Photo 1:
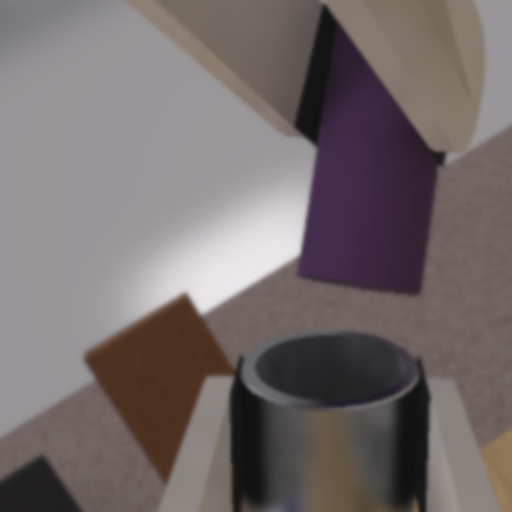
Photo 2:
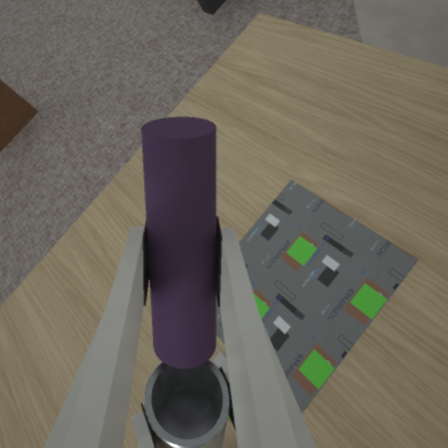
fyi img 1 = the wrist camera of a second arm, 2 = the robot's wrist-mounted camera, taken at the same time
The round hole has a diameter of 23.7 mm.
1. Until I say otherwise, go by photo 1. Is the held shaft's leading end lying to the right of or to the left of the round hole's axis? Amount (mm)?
4.6 mm right

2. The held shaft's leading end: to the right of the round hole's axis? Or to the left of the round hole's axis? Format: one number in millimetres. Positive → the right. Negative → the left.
4.6

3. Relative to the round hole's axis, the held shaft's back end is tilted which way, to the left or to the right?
Right

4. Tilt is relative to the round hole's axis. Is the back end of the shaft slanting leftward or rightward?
It slants rightward.

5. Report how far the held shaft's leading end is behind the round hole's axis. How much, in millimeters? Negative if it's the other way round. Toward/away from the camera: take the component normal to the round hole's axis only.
13.2

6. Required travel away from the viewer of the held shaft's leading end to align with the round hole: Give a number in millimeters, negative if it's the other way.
-13.2

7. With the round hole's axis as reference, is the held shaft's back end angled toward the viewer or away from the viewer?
Away

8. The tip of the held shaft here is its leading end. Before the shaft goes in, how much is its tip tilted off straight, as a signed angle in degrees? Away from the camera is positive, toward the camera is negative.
-23°
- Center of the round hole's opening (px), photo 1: (329, 365)
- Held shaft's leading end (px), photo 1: (358, 285)
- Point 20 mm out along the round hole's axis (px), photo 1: (330, 244)
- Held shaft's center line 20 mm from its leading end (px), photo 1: (375, 171)
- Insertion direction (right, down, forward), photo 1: [0.00, 0.96, 0.26]
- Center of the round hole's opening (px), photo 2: (187, 396)
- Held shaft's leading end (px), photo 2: (184, 342)
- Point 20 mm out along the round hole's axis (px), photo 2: (186, 375)
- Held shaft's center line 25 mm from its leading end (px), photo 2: (182, 280)
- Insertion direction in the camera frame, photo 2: [0.02, 0.73, 0.68]
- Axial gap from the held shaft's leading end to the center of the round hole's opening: 8.5 mm
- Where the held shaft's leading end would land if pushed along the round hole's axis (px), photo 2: (184, 352)
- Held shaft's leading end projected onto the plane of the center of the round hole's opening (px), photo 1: (357, 332)

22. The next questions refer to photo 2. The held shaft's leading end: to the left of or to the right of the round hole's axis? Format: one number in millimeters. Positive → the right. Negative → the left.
-0.6
